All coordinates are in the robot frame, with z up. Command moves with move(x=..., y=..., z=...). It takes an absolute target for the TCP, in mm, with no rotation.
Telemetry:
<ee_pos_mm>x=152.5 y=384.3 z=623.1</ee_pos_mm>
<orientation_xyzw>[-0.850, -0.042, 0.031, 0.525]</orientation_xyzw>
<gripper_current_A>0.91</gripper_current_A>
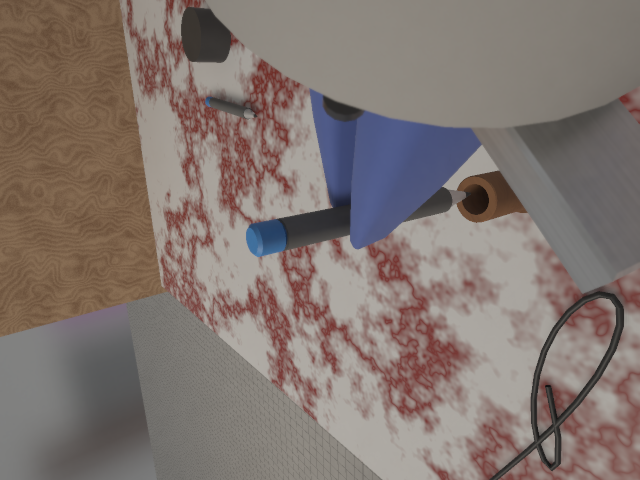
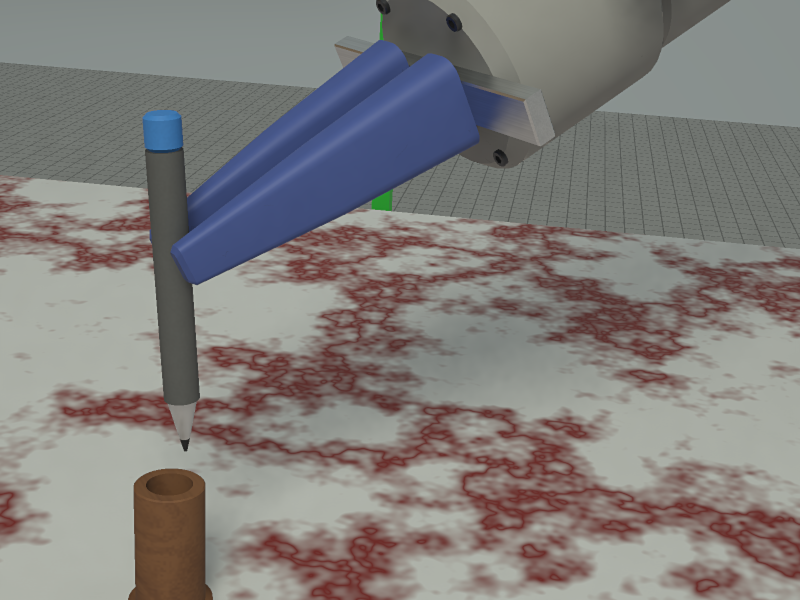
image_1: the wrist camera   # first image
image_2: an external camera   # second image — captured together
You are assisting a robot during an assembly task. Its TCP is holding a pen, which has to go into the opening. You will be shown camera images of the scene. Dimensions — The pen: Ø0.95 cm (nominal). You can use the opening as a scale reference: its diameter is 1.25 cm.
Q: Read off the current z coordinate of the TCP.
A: 623.1
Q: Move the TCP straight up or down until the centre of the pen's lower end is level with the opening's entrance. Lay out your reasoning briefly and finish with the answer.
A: Now at x=152.5 y=384.3 z=623.1
Move by x=0.0 y=0.0 z=-8.5
x: 152.5 + 0.0 = 152.5
y: 384.3 + 0.0 = 384.3
z: 623.1 - 8.5 = 614.6
Answer: move(x=152.5, y=384.3, z=614.6)
